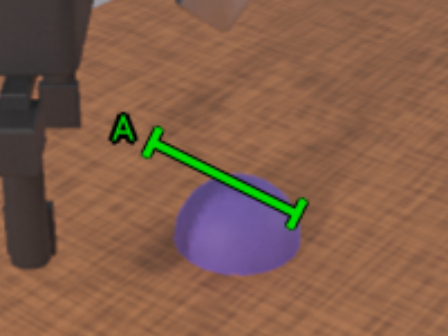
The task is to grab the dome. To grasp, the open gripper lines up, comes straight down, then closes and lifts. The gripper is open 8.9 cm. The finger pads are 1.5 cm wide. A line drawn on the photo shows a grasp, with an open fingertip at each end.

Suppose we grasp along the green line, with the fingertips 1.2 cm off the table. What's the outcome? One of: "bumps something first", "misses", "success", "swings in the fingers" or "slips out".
bumps something first
